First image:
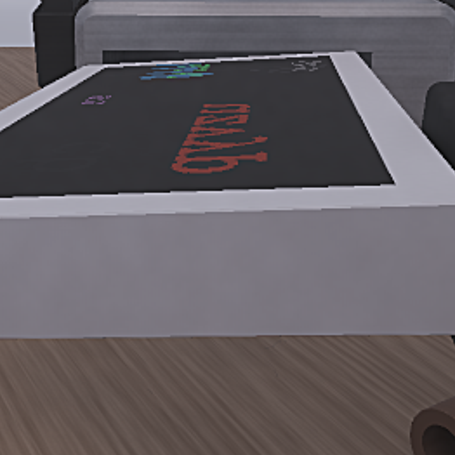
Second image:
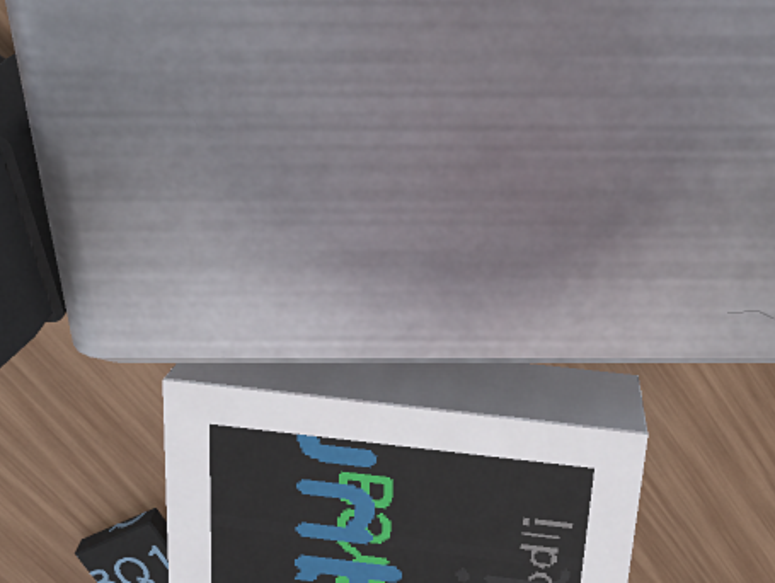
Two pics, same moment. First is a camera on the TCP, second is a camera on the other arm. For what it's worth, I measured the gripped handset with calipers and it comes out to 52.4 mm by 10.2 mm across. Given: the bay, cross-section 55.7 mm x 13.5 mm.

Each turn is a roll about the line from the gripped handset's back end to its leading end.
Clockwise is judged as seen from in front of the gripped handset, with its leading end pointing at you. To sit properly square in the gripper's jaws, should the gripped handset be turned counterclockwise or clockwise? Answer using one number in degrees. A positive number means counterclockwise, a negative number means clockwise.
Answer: 3
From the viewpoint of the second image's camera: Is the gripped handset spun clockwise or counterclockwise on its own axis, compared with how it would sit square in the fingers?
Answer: Clockwise
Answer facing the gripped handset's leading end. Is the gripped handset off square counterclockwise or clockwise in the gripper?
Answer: Clockwise
